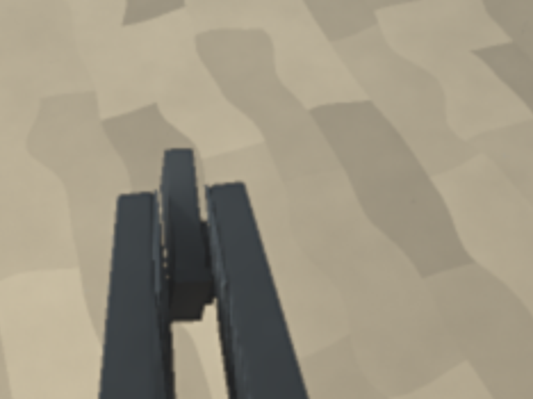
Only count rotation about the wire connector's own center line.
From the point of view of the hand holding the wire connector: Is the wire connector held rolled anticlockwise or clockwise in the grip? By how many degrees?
clockwise, 8°

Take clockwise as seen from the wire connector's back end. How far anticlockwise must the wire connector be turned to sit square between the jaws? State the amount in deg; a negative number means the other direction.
8
